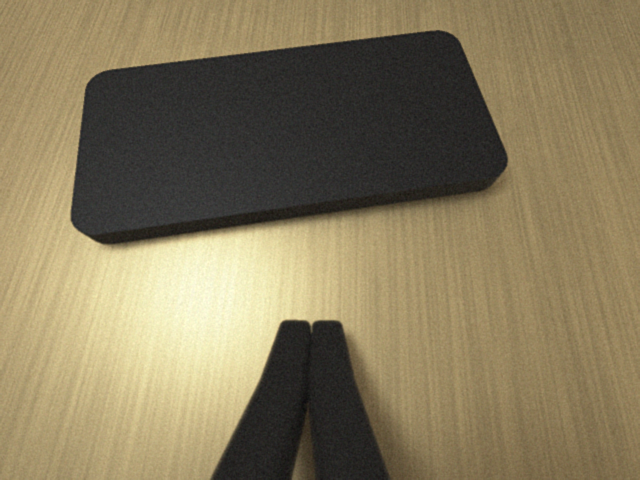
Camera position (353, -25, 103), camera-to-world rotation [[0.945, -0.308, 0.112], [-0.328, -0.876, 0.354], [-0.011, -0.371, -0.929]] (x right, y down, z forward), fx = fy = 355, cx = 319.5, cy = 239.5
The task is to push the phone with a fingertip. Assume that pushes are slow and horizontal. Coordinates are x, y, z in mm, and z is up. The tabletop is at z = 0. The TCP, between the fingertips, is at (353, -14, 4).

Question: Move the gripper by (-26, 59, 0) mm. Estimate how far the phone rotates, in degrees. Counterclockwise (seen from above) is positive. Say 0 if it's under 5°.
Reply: -15

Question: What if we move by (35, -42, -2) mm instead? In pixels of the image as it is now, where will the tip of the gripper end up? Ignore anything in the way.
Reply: (503, 458)

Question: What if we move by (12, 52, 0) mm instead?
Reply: (295, 169)
